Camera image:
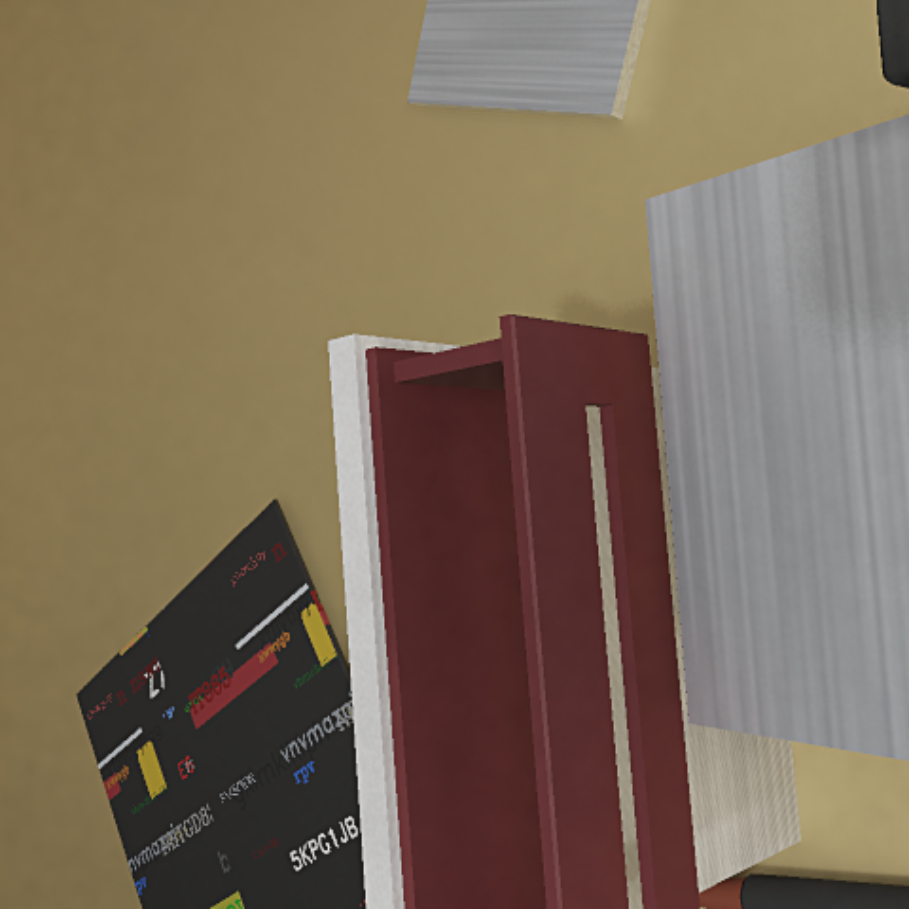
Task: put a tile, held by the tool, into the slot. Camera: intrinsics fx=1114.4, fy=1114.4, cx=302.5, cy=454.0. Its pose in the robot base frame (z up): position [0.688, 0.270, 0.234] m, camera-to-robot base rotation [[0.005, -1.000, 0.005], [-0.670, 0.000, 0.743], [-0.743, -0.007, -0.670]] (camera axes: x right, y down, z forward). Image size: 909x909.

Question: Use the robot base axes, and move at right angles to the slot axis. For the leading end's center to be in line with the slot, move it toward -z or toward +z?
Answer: +z

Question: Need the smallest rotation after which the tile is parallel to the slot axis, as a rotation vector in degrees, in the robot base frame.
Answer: [10, 1, 2]

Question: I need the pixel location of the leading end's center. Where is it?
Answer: [677, 459]

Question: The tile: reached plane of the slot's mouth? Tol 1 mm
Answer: no

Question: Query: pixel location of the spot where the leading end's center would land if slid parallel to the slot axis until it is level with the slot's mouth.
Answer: [610, 466]

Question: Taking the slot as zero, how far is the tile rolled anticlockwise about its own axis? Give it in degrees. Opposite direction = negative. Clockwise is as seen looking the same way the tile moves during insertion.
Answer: 2

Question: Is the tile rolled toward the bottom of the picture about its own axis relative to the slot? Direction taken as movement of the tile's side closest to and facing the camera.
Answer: yes

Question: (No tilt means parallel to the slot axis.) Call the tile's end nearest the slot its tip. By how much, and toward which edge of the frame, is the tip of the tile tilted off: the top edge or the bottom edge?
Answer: 3° toward the top edge

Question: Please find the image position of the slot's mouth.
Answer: [621, 660]

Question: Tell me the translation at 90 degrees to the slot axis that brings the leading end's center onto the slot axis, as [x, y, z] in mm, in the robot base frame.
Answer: [-26.0, -2.7, 1.5]

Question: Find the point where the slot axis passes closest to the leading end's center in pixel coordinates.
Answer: [690, 662]

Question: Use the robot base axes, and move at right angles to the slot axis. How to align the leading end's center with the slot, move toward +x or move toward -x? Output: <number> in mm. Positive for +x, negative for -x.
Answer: -26

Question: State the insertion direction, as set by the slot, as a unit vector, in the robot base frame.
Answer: [-0.10, 0.99, 0.00]

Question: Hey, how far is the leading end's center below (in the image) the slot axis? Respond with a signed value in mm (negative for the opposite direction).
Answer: -26

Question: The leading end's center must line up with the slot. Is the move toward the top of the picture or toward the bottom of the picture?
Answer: down

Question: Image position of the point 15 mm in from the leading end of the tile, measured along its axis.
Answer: [780, 451]

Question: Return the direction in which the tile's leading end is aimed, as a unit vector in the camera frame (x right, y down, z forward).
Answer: [-0.53, 0.06, 0.84]

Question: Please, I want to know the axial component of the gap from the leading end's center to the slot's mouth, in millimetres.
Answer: 10

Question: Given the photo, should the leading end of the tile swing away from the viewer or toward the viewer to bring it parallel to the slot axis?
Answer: toward
